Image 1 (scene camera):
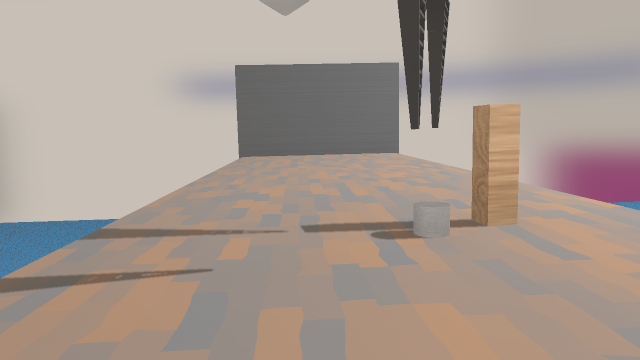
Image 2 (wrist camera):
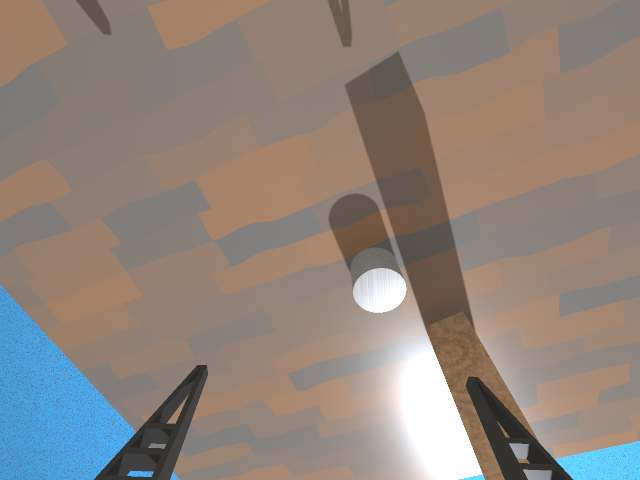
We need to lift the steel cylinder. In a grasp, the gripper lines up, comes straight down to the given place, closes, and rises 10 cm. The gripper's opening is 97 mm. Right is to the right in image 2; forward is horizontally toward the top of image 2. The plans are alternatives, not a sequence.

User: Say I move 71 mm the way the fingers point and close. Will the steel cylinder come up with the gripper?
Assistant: Yes.

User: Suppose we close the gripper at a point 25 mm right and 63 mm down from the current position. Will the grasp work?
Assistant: Yes.

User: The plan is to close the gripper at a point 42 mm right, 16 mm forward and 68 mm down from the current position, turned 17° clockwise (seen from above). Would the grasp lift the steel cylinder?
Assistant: No
